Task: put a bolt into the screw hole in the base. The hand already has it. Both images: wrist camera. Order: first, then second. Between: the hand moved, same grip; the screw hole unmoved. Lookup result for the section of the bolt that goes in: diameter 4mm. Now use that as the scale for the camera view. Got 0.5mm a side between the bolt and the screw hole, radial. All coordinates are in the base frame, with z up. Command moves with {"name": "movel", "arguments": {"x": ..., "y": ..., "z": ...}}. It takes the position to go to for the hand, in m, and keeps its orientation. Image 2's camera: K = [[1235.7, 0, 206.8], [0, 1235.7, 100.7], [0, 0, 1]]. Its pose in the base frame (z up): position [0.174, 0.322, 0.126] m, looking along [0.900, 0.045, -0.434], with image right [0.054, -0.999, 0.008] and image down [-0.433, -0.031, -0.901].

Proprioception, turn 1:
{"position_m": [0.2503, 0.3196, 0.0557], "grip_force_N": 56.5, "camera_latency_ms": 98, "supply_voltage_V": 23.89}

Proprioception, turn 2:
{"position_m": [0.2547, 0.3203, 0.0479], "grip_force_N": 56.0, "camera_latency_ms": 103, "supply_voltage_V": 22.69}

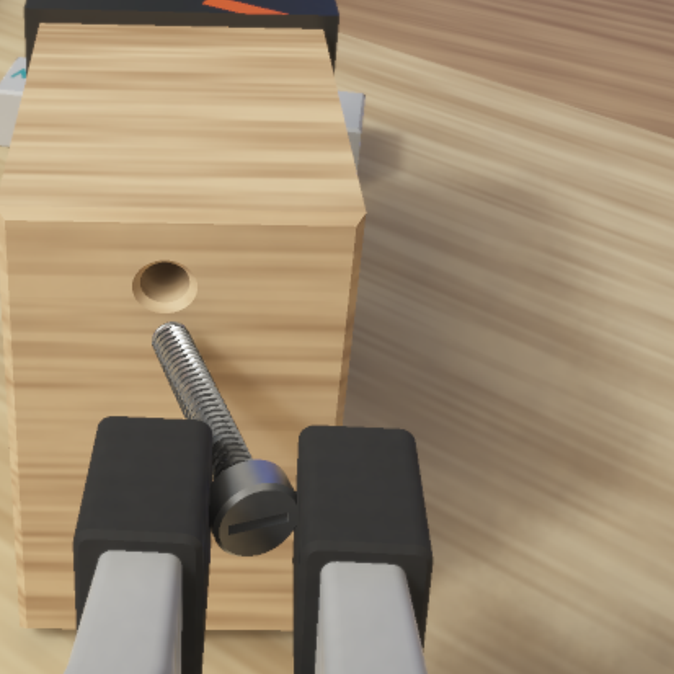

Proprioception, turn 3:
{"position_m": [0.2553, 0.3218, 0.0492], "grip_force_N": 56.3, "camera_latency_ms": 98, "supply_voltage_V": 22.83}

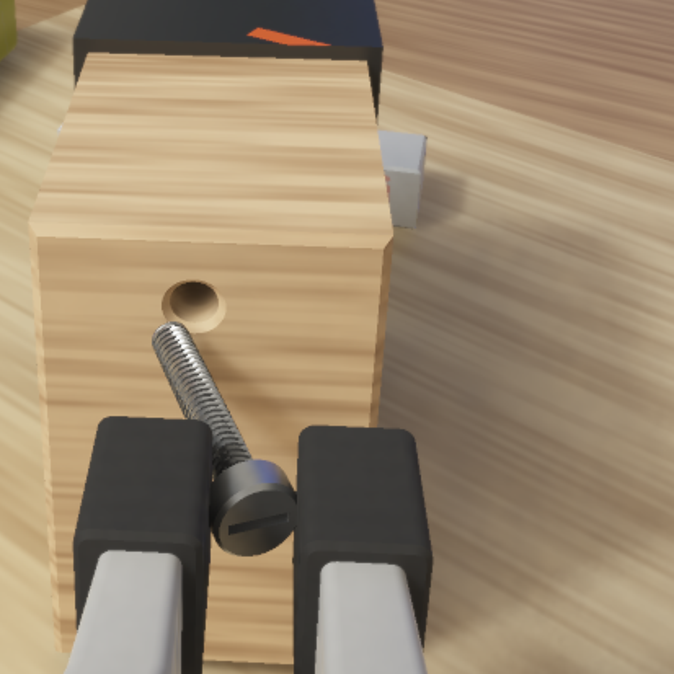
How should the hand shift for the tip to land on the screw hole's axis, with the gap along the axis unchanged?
{"name": "movel", "arguments": {"x": 0.2553, "y": 0.3195, "z": 0.0517}}
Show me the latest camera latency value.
98 ms
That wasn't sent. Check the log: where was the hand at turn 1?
[0.2503, 0.3196, 0.0557]
